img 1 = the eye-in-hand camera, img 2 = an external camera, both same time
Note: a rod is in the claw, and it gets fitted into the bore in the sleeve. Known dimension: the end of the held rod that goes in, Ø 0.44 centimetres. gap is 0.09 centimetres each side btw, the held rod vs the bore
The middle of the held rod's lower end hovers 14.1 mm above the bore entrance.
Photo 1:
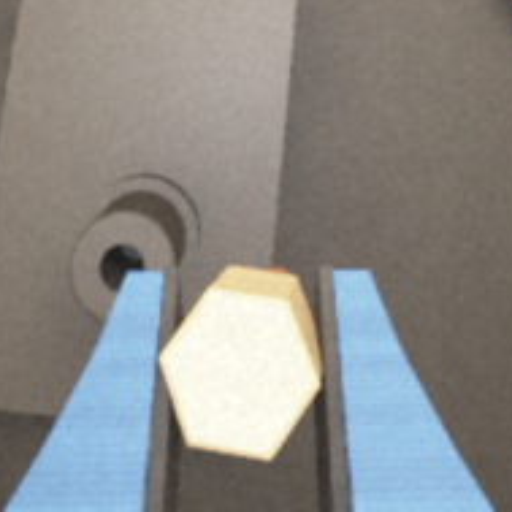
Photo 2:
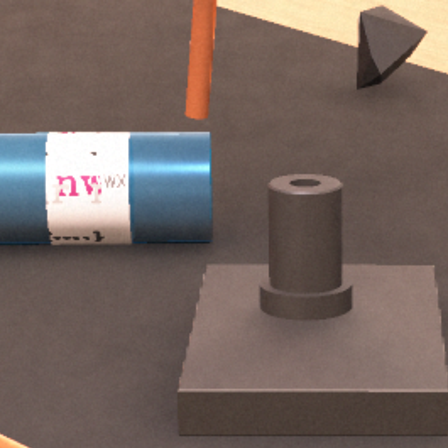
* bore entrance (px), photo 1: (121, 267)
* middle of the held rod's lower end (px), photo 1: (276, 287)
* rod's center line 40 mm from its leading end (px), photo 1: (242, 363)
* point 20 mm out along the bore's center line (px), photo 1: (96, 307)
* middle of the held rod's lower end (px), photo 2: (196, 115)
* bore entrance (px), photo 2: (305, 182)
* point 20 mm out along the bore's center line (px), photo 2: (304, 83)
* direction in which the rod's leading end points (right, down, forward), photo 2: [-0.13, 0.90, 0.42]
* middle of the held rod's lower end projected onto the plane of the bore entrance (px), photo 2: (198, 185)
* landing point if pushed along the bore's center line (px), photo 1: (273, 262)

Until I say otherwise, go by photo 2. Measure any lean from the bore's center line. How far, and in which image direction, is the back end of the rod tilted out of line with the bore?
5.7° to the right

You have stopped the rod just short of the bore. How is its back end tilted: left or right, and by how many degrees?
Right, 5.7°

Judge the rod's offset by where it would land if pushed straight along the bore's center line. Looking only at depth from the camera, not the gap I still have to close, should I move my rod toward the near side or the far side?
Toward the far side.

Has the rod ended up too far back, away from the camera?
No

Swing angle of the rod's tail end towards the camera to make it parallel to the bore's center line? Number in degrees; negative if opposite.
-4.9

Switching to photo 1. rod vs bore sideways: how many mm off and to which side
21.0 mm, right

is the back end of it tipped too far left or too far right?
left

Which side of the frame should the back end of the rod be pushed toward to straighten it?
Right
